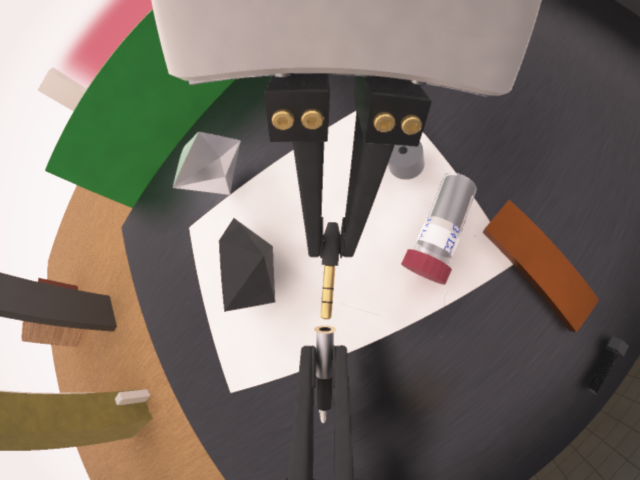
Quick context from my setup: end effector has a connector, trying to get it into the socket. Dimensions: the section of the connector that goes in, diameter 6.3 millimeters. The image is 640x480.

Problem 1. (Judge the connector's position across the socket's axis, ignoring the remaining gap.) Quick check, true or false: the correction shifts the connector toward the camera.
False
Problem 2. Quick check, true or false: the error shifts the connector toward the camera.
True
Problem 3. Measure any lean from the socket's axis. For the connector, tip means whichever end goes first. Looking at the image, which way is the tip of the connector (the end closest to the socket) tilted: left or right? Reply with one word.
left
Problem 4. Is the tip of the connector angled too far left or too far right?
Too far left
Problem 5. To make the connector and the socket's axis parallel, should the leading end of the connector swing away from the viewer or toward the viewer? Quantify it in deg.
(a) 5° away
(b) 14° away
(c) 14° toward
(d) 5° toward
b
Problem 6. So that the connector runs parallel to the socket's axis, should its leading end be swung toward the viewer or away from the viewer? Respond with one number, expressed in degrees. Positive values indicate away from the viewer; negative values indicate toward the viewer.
14
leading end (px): (325, 319)
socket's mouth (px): (325, 329)
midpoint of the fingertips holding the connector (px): (330, 250)
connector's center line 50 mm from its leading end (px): (332, 230)
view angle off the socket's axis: 67°
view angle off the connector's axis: 84°
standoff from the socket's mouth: 7.6 mm
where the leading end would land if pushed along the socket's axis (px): (325, 331)
